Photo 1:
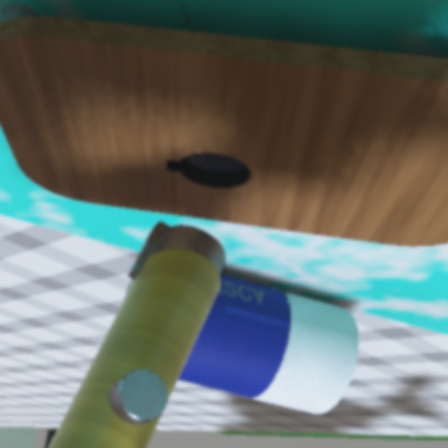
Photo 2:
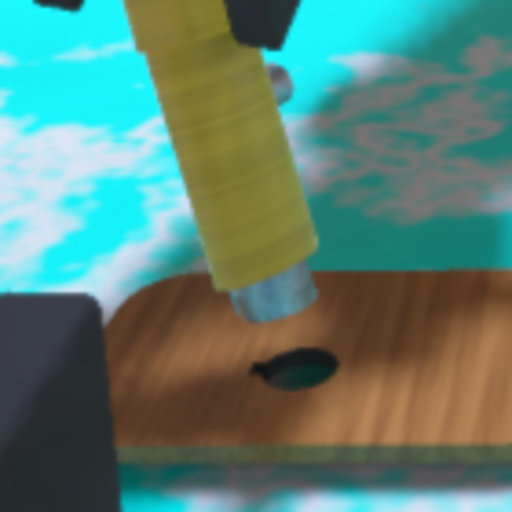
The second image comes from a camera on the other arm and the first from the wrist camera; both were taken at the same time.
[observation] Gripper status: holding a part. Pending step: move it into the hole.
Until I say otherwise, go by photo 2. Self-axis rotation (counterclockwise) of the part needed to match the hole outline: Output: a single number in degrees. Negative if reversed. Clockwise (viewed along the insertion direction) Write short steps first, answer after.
Across its tip, its midline runs from [249, 311] to [314, 305]
Matched to the hole, that would run from [242, 317] to [320, 299]
So it's rolled about 21° clockwise
So: 21
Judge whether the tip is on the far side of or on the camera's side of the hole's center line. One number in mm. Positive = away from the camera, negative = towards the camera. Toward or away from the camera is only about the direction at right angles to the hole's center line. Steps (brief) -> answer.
Photo 2: tip at [281, 308], hole at [300, 368]
Photo 1: tip at [194, 246], hole at [214, 171]
Let g be the gap along the axis, d the offset away from photo 2's camera, and s the offset to the right in photo 2
s ≈ -1.6 mm
In photo 2 it looks 8.6 mm out along the axis: 0.85 g + 0.53 d = 8.6
In photo 1 it looks 11.2 mm out along the axis: 0.89 g - 0.43 d - 0.15 s = 11.2
Solving: g = 11.4 mm, d = -2.0 mm
So: -2.0
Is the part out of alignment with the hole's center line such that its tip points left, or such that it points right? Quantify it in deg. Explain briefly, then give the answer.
Tip at [281, 308]
30 mm back along its center line: [220, 105]
If it were straight, that would be at [257, 112]
The difference has a component of 37.3 px left
At about 7.63 px/mm, that's 37.3 / 7.63 = 4.9 mm
Its back end leans asin(4.9 / 30) = 9° that way, so its tip points right
So: Right, 9 degrees
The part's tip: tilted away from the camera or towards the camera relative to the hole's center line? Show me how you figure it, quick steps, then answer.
If it were straight, the part would be seen about 60° from end-on
It's seen about 75° from end-on
Its back end leans 75 - 60 = 15° away from the camera, so its tip points towards the camera
So: Towards
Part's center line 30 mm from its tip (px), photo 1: [111, 417]
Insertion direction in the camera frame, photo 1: [0.19, -0.96, 0.22]
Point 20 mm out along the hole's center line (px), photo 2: [285, 246]
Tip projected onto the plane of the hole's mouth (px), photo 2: [289, 377]
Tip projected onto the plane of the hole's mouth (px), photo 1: [207, 177]
